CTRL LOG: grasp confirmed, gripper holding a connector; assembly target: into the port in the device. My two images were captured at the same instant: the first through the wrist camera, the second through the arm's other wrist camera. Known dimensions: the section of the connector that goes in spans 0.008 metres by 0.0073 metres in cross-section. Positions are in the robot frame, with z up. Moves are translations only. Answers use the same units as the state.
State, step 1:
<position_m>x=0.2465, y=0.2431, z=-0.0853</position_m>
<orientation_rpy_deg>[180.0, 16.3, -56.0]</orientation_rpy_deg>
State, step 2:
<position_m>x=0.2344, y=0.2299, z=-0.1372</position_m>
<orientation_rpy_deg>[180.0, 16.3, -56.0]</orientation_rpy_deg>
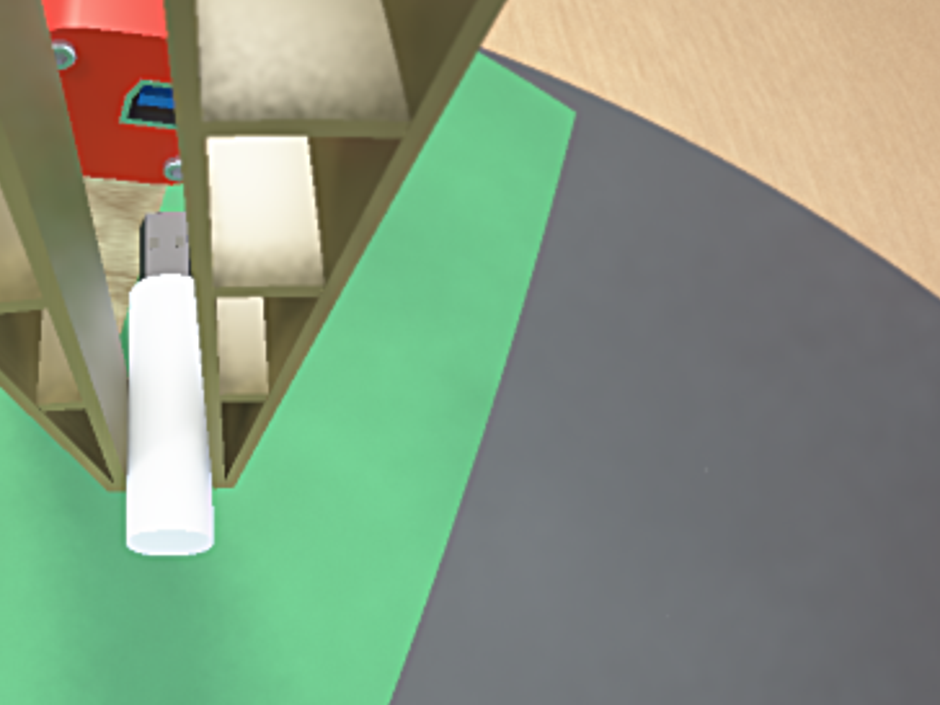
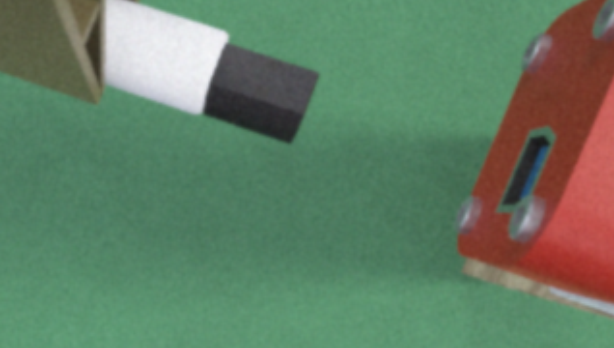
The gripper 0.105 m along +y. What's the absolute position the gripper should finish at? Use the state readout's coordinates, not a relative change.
x=0.2344, y=0.3349, z=-0.1372
